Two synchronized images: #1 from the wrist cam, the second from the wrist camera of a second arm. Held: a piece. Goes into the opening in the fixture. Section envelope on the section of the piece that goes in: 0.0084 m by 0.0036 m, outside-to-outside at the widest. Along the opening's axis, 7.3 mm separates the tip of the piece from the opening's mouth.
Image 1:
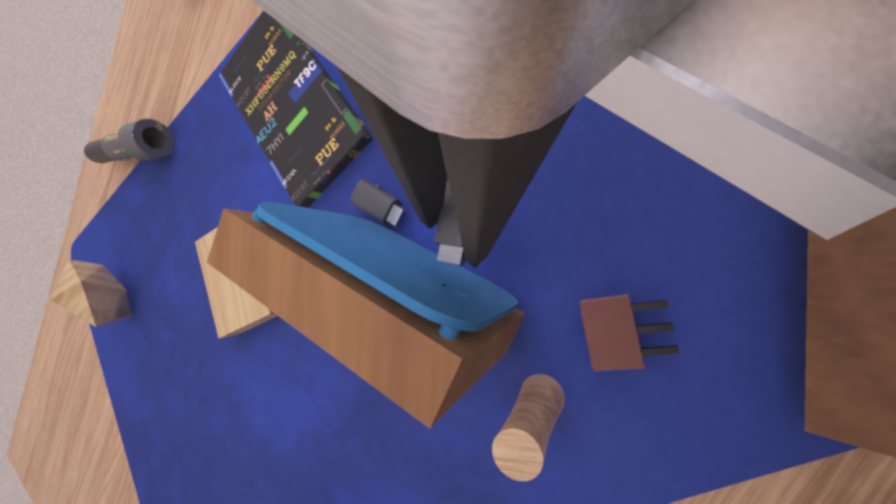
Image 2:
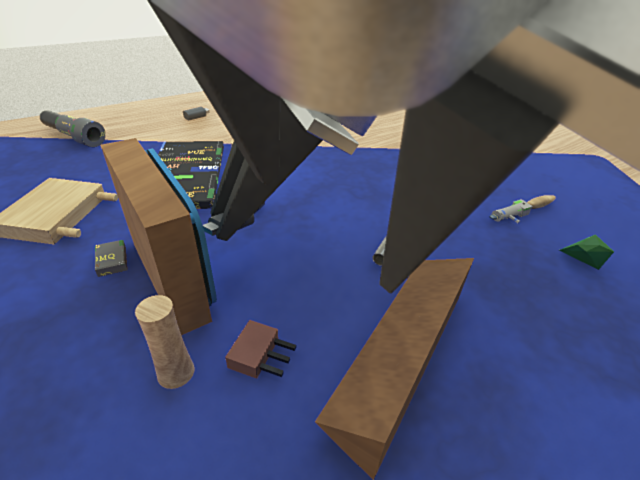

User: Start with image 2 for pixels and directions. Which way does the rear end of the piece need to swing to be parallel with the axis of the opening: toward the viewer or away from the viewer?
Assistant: Toward
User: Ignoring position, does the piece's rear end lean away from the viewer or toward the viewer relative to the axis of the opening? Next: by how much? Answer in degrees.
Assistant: Away, 17°
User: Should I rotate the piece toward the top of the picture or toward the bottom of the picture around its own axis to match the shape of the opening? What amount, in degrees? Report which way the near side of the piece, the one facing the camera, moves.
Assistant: Down, 7°
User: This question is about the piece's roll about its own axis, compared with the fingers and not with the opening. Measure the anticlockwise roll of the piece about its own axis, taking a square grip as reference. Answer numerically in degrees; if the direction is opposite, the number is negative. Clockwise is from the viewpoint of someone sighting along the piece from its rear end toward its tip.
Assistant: -11
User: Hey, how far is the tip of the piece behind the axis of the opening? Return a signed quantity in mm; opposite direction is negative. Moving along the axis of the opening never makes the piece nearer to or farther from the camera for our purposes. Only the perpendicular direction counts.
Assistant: 4
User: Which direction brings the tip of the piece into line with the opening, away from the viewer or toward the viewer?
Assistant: Toward
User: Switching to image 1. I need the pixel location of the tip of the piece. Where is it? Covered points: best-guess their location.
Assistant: (450, 263)
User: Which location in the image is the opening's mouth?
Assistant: (454, 290)
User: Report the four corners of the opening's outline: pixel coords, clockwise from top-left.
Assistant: (440, 284), (445, 283), (469, 296), (464, 297)
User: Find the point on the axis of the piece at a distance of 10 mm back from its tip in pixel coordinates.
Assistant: (457, 233)
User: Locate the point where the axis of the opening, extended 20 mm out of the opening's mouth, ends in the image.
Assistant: (480, 233)
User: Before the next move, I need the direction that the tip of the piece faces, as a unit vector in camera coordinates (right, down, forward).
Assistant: [-0.21, 0.97, -0.07]
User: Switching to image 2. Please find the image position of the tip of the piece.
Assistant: (207, 230)
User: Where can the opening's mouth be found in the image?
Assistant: (197, 240)
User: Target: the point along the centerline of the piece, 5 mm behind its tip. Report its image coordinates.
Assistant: (215, 227)
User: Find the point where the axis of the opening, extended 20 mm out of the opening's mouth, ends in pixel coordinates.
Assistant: (233, 228)
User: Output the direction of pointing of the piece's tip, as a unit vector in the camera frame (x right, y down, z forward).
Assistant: [-0.64, 0.35, -0.68]
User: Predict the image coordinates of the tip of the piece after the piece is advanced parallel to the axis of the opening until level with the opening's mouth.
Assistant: (194, 234)
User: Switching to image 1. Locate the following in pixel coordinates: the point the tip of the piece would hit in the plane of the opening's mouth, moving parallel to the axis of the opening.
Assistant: (441, 283)
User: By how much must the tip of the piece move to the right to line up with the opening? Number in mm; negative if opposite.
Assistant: 5
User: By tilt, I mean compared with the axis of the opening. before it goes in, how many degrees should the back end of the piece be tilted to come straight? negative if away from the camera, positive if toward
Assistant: +12°
